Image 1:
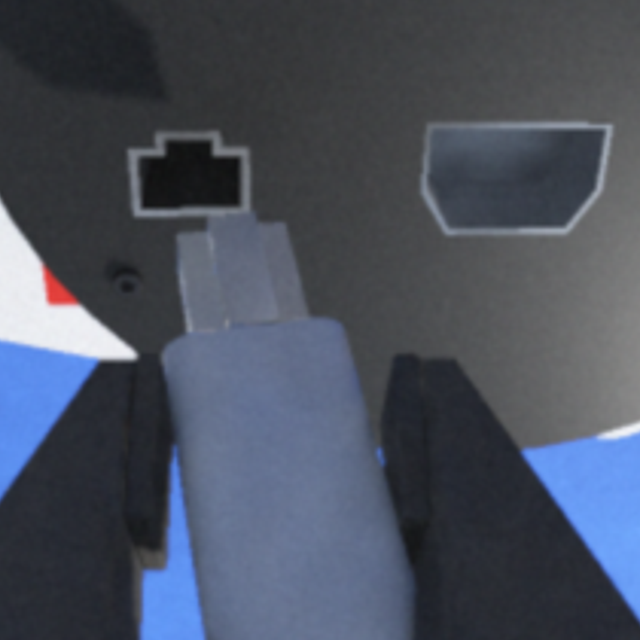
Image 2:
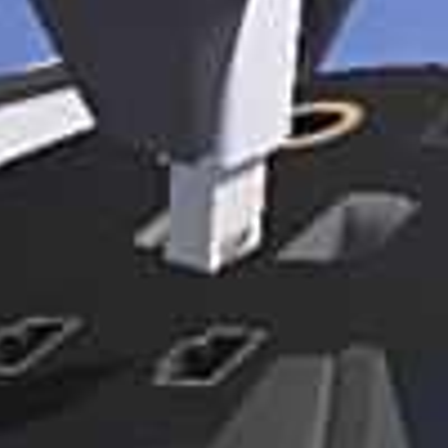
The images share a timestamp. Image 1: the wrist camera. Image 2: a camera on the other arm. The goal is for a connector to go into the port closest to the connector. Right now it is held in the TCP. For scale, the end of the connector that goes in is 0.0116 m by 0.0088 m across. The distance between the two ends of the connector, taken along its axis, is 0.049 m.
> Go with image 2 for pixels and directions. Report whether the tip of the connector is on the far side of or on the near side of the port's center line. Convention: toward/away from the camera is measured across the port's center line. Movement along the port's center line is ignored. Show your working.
Image 2: tip at [212, 252], port at [211, 356]
Image 1: tip at [230, 247], port at [190, 182]
Let g be the gap along the axis, d the offset away from image 2's camera, and s the offset to the right in image 2
s ≈ 3.7 mm
In image 2 it looks 13.3 mm out along the axis: 0.9 g + 0.44 d = 13.3
In image 1 it looks 6.5 mm out along the axis: 0.5 g - 0.64 d + 0.59 s = 6.5
Solving: g = 13.1 mm, d = 3.5 mm
So: Far side
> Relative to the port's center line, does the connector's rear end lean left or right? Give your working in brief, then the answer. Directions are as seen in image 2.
Tip at [212, 252]
20 mm back along its center line: [223, 111]
If it were straight, that would be at [176, 114]
The difference has a component of 46.5 px right
At about 7.97 px/mm, that's 46.5 / 7.97 = 5.8 mm
Its rear end leans asin(5.8 / 20) = 17° that way, so its tip points left
So: Right
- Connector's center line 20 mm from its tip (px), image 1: [262, 399]
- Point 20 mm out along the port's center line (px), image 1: [180, 279]
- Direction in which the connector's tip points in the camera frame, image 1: [-0.18, -0.72, 0.67]
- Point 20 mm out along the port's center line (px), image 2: [174, 222]
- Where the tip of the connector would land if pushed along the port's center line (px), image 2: [235, 338]
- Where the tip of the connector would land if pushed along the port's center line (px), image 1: [232, 187]
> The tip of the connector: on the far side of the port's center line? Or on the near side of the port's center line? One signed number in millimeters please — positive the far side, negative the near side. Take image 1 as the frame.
0.2
